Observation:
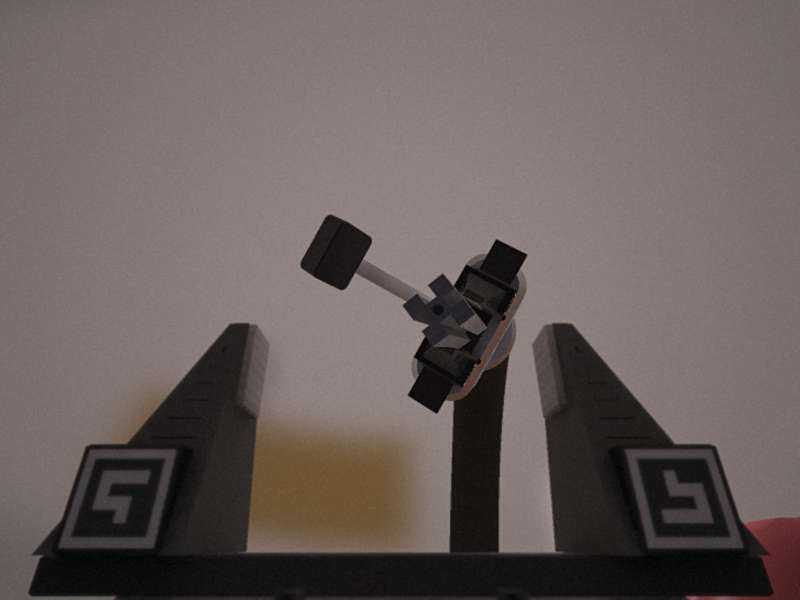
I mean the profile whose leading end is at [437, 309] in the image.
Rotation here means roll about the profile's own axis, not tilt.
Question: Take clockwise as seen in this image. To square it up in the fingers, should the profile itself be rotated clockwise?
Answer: No
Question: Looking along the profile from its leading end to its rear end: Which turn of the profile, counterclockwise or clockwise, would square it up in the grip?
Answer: Counterclockwise
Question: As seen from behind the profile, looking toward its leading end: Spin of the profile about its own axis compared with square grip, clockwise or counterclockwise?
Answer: Counterclockwise
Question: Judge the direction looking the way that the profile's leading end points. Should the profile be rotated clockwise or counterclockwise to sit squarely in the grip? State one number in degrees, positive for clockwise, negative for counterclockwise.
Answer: 23
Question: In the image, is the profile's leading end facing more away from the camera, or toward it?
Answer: Toward
